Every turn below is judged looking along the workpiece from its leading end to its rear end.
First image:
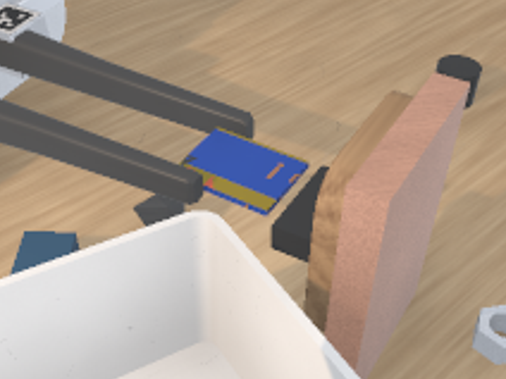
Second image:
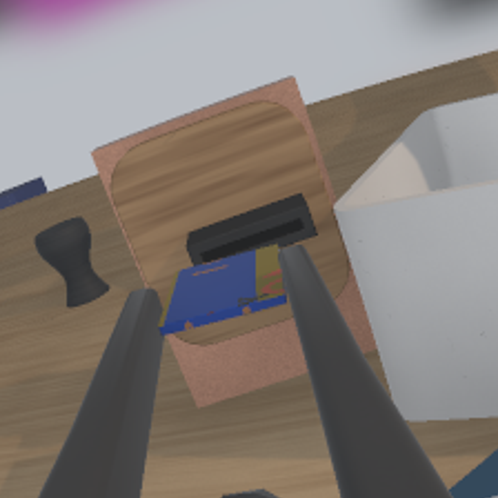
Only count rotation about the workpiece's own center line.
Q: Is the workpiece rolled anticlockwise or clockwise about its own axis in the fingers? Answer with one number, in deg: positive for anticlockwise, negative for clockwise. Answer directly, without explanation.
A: 0
